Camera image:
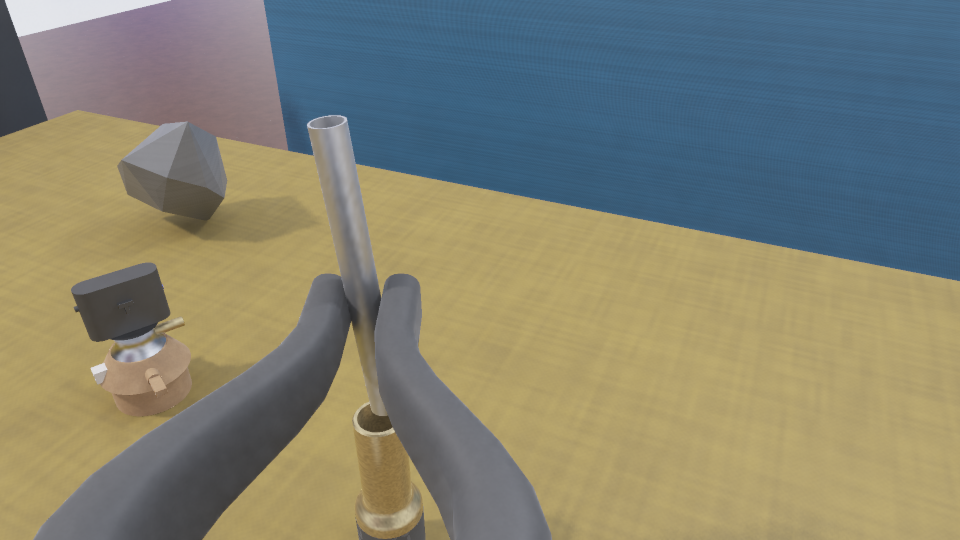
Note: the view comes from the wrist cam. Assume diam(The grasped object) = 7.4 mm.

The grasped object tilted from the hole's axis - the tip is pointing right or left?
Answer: Right
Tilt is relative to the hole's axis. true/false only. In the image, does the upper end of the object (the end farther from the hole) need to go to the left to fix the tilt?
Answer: false
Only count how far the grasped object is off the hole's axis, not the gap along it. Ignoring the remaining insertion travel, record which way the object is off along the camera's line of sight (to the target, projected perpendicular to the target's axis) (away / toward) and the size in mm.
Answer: Toward, 13 mm
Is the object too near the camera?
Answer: Yes
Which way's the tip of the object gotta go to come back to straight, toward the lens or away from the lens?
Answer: Away
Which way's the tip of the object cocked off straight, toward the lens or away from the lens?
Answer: Toward
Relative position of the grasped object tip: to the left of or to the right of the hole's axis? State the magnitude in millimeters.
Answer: Right, 2 mm
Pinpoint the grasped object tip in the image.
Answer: (386, 405)
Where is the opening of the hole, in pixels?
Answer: (378, 416)
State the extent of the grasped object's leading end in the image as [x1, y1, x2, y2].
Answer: [370, 394, 401, 416]
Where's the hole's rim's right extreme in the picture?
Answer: (400, 413)
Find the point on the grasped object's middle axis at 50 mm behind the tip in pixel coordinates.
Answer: (347, 220)
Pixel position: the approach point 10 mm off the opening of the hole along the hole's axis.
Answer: (375, 388)
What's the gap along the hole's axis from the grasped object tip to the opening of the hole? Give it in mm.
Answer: 15 mm
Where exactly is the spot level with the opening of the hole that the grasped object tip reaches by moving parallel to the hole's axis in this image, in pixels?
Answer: (390, 450)
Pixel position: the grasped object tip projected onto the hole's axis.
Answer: (373, 372)
